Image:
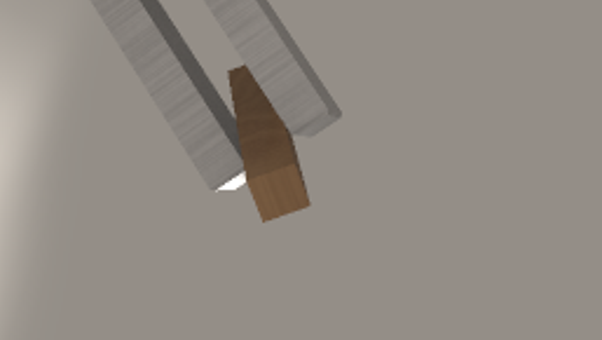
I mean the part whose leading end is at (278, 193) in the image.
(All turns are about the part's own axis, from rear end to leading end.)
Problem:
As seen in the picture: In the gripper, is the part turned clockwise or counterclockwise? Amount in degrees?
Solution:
16 deg clockwise

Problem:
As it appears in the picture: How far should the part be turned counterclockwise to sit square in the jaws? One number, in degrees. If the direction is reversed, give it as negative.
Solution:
16

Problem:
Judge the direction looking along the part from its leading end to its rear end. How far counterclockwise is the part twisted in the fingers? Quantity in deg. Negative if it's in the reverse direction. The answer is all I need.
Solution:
-16

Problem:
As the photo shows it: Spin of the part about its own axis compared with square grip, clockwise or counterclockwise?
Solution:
Clockwise
